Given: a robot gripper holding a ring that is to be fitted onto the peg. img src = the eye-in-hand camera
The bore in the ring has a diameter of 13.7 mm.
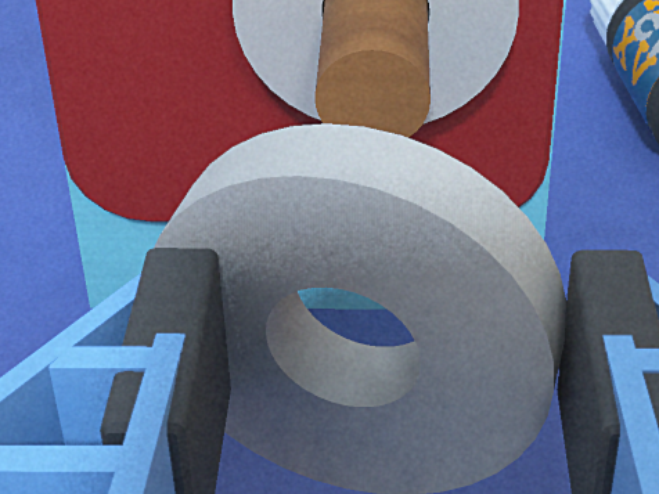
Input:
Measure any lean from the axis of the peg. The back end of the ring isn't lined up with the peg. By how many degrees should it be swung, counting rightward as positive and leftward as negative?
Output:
+15°
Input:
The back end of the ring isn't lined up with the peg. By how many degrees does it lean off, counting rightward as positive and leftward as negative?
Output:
-15°
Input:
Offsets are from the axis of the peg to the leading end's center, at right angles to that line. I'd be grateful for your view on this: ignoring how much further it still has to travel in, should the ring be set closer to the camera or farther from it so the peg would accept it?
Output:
farther
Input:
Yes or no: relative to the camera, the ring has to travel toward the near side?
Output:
No
